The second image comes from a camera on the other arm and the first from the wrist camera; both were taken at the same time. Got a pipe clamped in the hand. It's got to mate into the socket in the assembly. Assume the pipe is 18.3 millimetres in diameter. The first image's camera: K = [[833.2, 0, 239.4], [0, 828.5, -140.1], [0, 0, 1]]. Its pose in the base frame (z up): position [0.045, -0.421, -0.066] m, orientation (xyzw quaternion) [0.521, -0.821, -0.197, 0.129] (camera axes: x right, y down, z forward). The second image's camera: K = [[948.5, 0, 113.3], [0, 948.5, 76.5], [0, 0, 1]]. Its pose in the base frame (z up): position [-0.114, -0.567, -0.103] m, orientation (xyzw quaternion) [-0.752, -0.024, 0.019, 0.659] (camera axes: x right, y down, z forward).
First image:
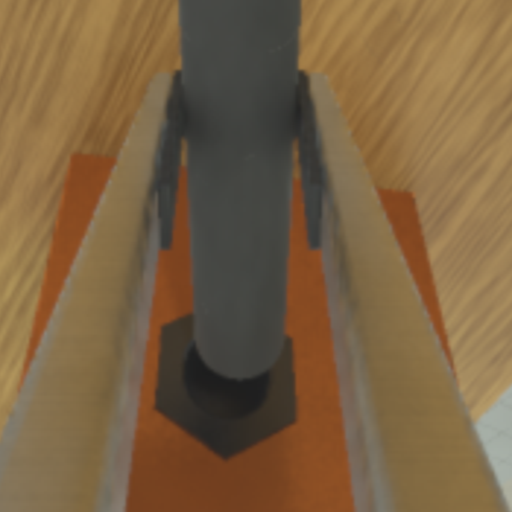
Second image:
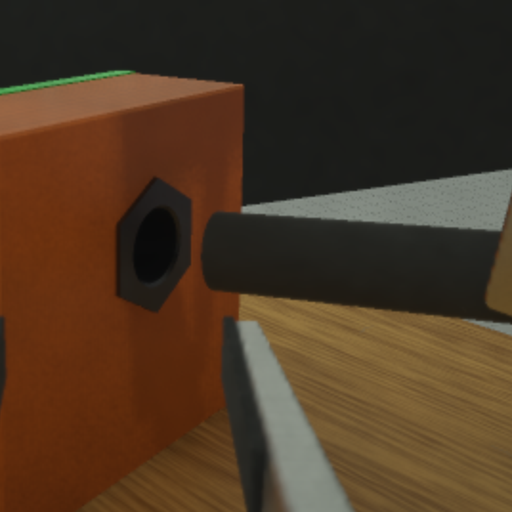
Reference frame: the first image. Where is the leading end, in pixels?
(239, 331)

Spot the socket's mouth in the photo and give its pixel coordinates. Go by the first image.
(227, 370)

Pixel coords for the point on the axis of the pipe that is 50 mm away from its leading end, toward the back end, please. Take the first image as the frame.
(239, 170)

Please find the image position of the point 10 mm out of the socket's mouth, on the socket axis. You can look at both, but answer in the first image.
(234, 341)

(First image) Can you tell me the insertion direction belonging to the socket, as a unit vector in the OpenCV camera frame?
[-0.17, 0.88, 0.45]

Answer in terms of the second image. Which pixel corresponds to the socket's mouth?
(157, 246)

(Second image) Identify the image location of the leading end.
(216, 250)

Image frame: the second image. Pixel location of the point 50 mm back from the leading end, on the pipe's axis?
(440, 271)

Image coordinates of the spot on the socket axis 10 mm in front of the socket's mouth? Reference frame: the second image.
(192, 254)

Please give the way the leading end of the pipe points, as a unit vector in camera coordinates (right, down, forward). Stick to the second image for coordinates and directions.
[-0.88, 0.00, 0.48]

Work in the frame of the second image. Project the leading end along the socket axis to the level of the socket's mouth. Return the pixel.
(158, 237)

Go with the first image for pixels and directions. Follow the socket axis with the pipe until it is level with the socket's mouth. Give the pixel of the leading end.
(226, 380)

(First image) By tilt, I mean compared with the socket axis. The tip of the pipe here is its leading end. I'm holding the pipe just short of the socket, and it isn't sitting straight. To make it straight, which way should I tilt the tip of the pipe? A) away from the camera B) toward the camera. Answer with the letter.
B

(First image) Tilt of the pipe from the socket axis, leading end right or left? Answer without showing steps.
right

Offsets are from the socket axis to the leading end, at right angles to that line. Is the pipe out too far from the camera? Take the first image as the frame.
No

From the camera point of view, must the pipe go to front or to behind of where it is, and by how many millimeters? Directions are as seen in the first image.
To behind, 2.2 mm
